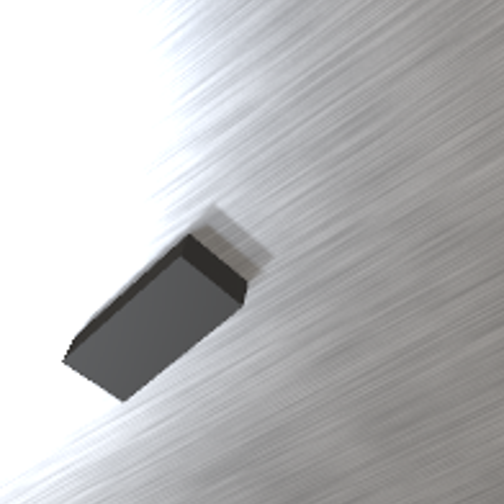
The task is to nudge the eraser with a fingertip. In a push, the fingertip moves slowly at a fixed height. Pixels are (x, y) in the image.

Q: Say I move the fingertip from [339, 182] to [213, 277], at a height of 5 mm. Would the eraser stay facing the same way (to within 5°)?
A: Yes
